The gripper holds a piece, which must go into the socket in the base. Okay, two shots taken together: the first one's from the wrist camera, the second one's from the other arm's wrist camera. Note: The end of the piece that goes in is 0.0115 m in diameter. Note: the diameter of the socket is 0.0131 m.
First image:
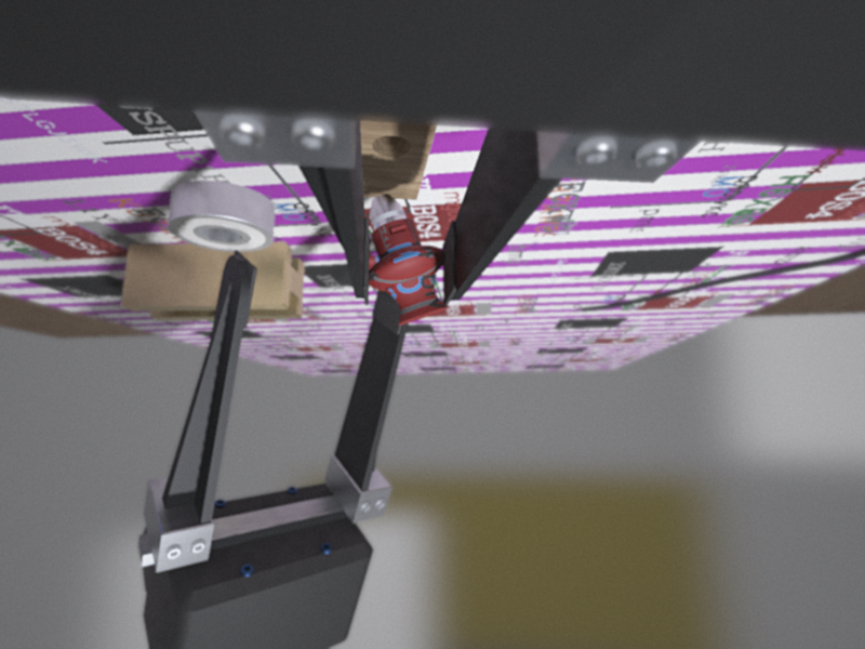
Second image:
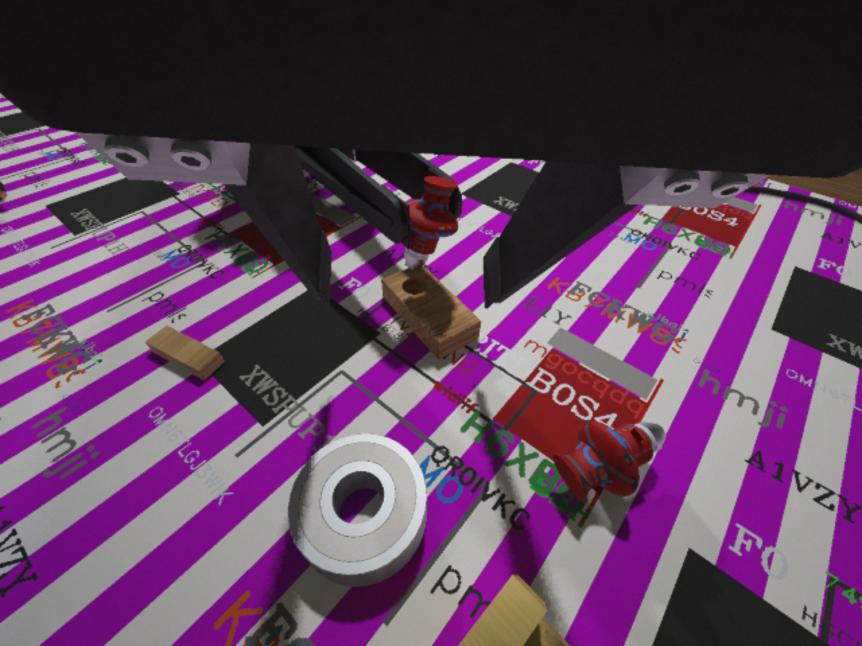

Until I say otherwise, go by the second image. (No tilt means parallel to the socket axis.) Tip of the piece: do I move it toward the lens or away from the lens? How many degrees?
Away from the lens, 9°
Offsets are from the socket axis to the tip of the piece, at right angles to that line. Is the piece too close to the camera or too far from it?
Too close
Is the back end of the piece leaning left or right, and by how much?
Right, 18°
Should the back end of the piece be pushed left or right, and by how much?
Left, 18°
